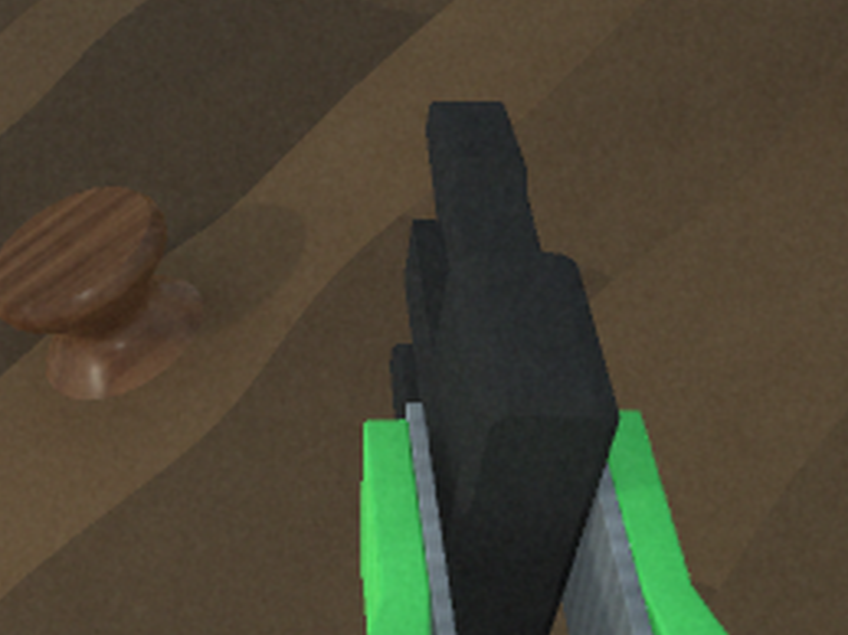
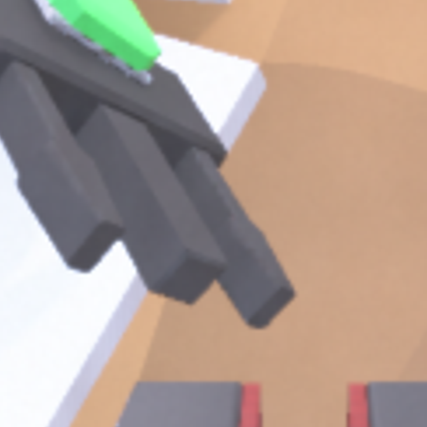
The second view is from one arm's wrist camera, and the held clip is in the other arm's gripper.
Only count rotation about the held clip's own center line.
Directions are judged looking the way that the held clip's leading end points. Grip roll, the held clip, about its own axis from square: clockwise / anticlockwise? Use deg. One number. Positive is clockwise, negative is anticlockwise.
5
